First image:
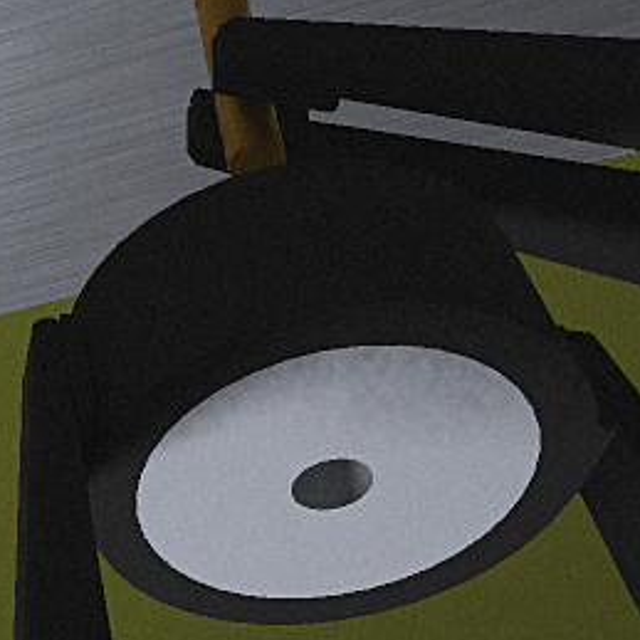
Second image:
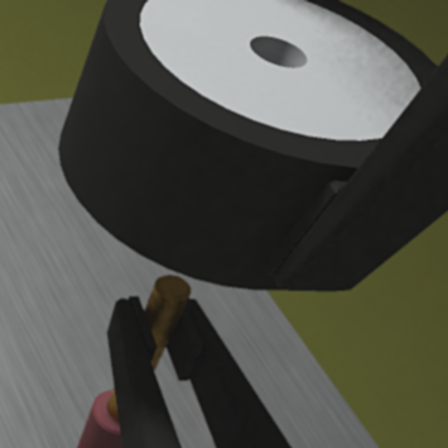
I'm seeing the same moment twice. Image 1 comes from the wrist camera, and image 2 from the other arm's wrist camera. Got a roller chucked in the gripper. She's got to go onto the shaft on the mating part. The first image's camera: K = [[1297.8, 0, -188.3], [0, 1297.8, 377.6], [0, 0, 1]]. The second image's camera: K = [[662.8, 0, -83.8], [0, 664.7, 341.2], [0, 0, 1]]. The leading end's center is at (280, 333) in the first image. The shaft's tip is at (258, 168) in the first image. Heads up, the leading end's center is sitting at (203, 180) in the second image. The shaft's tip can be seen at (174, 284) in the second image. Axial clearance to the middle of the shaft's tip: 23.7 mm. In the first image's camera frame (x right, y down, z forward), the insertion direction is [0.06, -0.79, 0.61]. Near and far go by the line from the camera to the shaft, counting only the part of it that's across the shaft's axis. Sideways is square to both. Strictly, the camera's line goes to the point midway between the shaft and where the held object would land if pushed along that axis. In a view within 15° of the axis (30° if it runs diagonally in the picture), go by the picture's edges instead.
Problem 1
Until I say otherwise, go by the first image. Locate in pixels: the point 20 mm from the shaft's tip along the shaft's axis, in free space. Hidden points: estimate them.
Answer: (286, 294)
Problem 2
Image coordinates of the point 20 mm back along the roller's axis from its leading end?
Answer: (327, 472)
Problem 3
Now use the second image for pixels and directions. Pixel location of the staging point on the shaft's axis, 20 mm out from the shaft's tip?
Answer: (210, 200)
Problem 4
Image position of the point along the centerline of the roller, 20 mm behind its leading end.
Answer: (271, 62)
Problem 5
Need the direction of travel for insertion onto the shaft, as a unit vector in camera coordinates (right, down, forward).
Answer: [0.01, 0.61, 0.79]
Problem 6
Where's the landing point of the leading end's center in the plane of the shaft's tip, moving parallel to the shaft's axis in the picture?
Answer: (161, 283)
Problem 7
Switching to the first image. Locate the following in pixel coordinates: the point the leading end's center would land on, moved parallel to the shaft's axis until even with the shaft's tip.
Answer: (248, 182)
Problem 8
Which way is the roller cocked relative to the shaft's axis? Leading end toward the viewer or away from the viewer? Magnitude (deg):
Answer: away, 6.1°
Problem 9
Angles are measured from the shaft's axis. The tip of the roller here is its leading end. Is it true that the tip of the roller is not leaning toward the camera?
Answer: Yes
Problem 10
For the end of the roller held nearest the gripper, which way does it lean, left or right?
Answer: right
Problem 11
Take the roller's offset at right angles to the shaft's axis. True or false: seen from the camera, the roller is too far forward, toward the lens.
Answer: False
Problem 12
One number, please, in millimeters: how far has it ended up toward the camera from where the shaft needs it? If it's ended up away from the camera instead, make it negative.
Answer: -1.9 mm
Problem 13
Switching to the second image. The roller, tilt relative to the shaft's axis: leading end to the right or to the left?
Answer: left
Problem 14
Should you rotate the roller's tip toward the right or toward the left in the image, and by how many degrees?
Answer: Toward the right, 7.1°
